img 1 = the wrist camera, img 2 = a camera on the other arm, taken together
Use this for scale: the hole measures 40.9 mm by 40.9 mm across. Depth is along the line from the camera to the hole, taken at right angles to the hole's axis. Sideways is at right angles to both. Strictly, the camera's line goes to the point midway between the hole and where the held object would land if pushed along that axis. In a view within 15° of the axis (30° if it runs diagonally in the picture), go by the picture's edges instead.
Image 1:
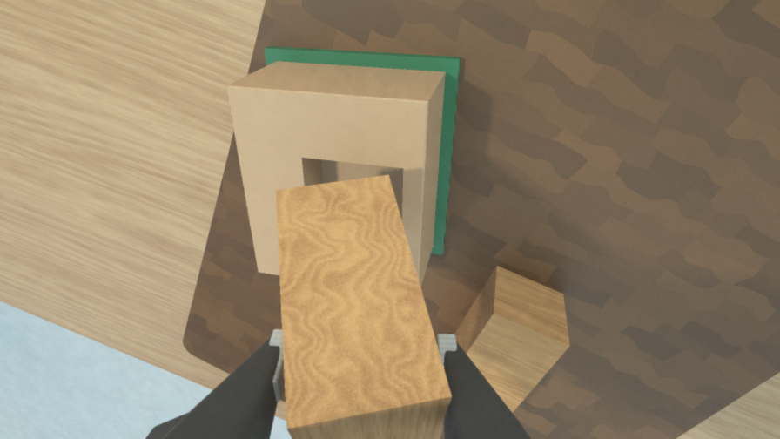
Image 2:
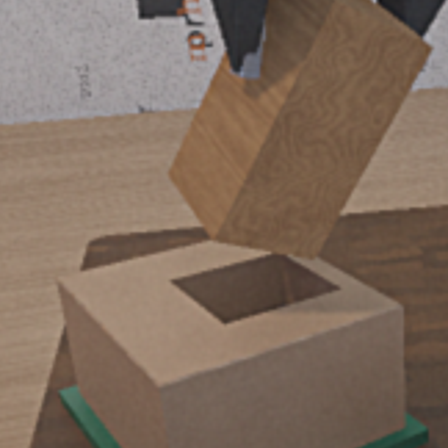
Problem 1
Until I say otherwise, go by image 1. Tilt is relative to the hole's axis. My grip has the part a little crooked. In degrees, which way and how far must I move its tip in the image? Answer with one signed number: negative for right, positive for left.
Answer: -30°

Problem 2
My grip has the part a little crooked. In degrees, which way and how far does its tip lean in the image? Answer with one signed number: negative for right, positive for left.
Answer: 30°

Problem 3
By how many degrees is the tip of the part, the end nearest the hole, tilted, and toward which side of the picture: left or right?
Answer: 30° to the left

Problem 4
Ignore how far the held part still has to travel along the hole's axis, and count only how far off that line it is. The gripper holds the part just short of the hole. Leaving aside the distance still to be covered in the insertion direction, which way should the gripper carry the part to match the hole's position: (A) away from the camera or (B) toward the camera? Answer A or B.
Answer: A

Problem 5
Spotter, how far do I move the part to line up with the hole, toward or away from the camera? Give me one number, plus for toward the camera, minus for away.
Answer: -6.5 mm

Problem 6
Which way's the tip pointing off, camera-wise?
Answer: Toward the camera.

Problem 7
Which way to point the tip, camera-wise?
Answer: Away from the camera.
